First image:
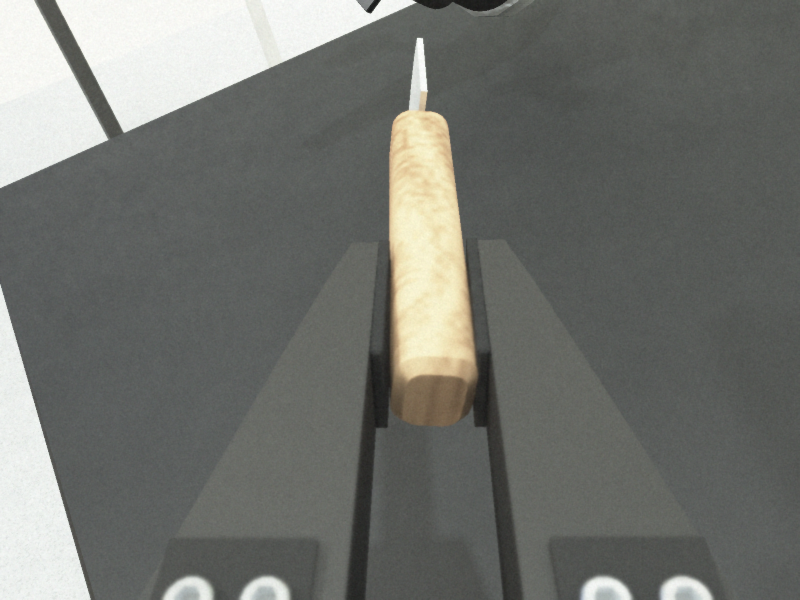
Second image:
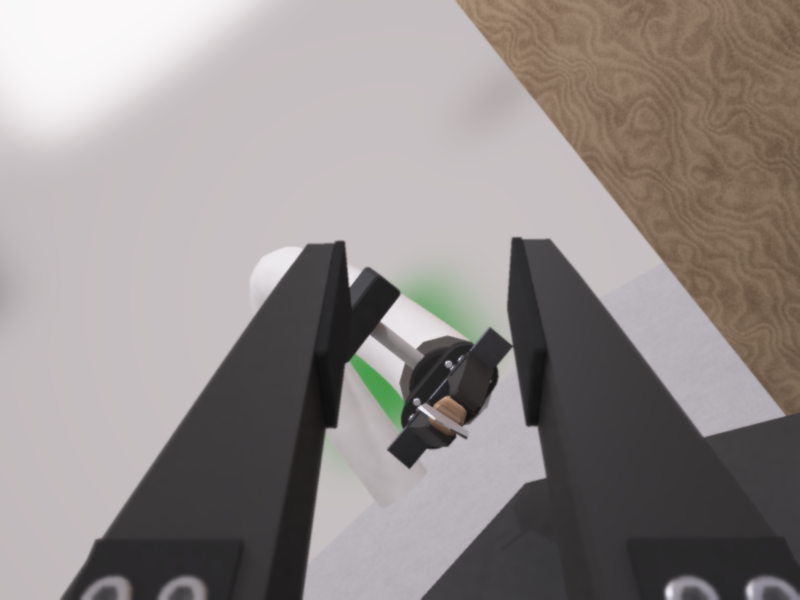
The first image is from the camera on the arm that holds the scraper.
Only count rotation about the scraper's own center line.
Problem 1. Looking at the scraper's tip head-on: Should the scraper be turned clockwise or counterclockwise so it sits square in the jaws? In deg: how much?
clockwise, 8°
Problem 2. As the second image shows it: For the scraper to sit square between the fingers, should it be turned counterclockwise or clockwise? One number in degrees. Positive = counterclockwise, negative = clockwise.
-8
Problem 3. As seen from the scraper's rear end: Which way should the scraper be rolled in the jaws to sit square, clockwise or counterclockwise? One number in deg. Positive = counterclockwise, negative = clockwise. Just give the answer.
8
